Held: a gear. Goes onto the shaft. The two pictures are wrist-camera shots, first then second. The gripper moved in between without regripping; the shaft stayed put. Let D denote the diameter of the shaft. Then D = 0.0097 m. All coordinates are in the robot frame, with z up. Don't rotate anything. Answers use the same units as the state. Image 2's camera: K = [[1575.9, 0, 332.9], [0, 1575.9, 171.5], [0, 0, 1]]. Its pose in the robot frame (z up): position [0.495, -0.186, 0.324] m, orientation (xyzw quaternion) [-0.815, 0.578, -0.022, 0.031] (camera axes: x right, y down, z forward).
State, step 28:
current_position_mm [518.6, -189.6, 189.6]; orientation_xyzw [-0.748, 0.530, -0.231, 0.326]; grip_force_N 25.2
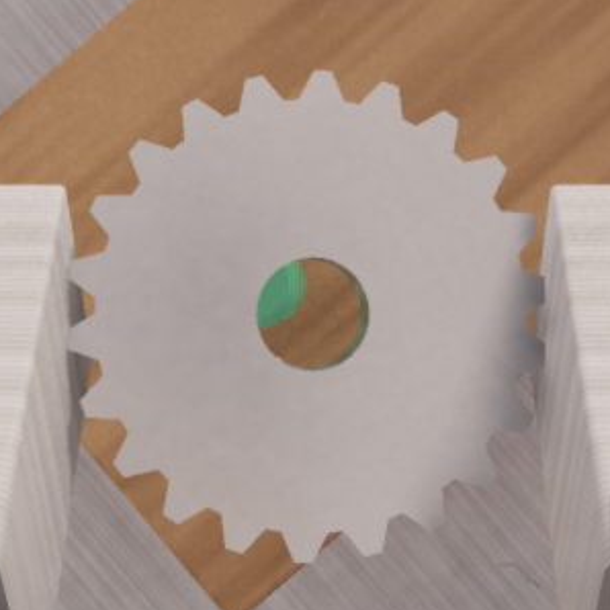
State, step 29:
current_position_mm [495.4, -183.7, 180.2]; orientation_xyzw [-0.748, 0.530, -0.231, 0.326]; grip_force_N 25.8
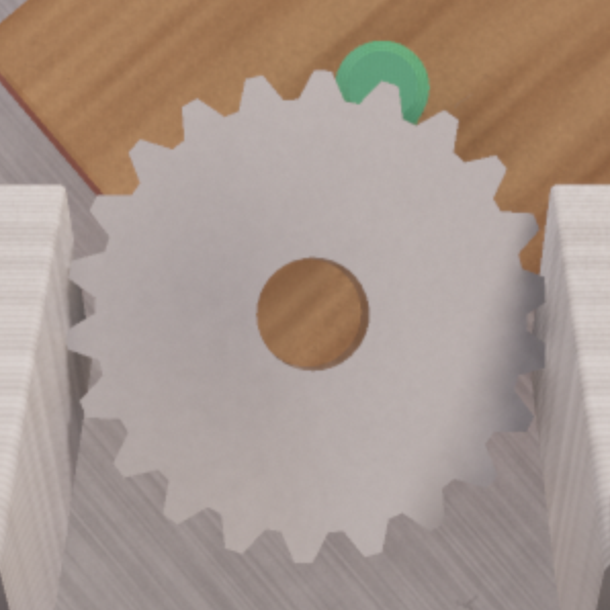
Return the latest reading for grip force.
25.8 N

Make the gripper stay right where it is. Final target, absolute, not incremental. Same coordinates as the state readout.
[495.4, -183.7, 180.2]
